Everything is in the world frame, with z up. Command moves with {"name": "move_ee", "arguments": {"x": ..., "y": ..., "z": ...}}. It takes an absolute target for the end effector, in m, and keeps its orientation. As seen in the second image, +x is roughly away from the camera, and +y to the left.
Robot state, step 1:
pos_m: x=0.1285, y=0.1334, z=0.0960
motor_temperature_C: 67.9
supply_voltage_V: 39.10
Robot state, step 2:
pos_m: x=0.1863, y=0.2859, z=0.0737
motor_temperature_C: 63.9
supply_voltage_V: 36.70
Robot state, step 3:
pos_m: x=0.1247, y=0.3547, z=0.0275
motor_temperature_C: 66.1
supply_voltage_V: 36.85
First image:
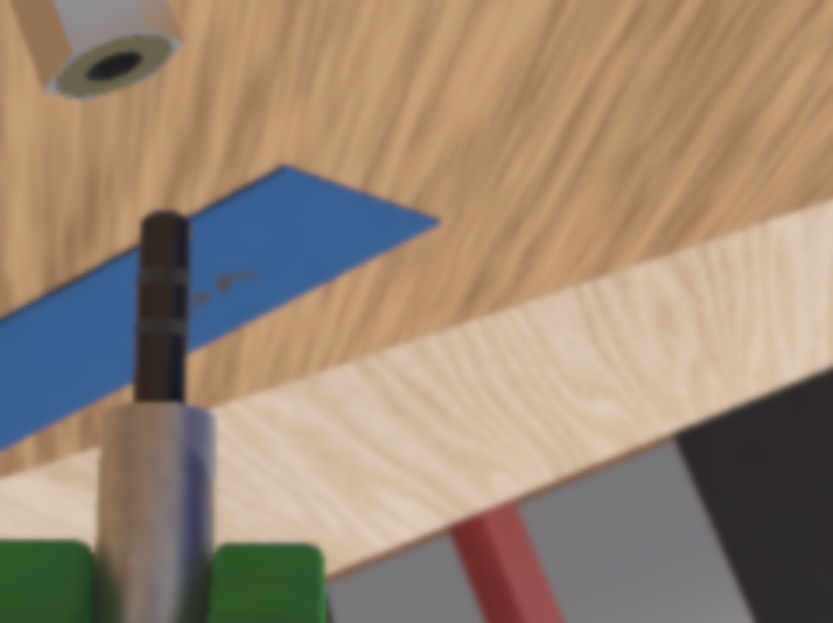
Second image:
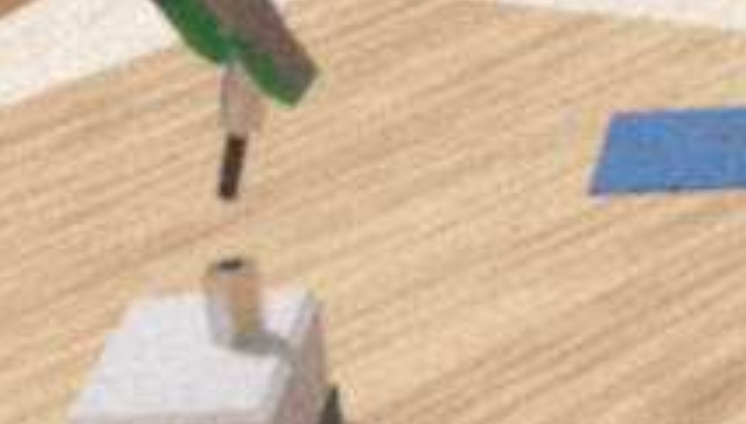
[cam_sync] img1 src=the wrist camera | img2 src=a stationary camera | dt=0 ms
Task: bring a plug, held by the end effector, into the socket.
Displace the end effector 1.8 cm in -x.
{"name": "move_ee", "arguments": {"x": 0.1067, "y": 0.3547, "z": 0.0275}}
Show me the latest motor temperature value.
66.1 C
